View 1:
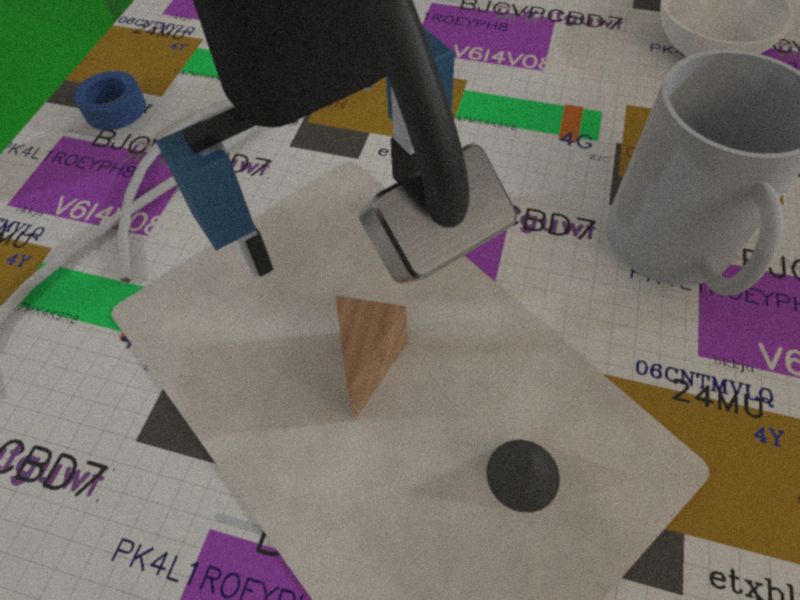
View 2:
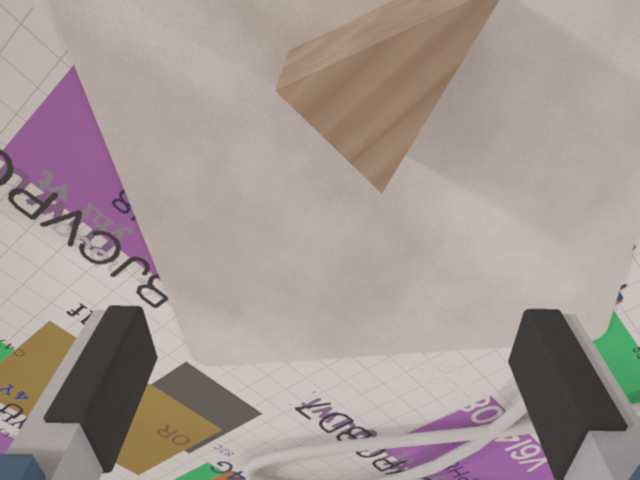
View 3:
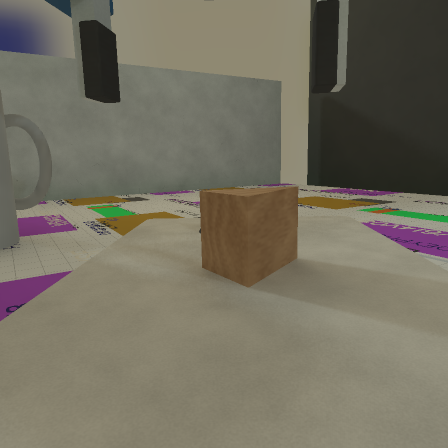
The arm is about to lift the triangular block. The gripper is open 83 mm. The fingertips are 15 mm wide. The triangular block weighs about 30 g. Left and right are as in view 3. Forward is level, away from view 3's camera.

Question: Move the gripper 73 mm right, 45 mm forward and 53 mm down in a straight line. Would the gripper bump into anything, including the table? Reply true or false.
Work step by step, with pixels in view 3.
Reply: Path of the gripper's tip: [208, 95] to [345, 205]
Height above the table: 87 mm to 34 mm
After 83 mm, a finger hits the triangular block at [233, 192].
Answer: true
